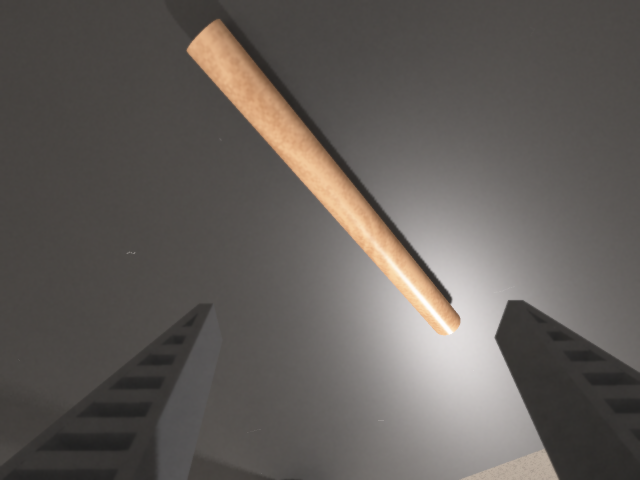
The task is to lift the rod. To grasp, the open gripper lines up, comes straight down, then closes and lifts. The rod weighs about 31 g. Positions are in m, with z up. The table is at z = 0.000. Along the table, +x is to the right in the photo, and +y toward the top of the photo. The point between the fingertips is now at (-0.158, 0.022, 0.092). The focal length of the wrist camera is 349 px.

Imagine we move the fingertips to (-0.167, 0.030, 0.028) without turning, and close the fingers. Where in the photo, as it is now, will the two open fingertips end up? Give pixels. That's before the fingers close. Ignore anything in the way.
(230, 203) and (422, 200)

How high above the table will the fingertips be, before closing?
0.028 m

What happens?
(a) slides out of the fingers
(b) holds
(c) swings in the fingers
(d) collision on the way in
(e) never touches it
e
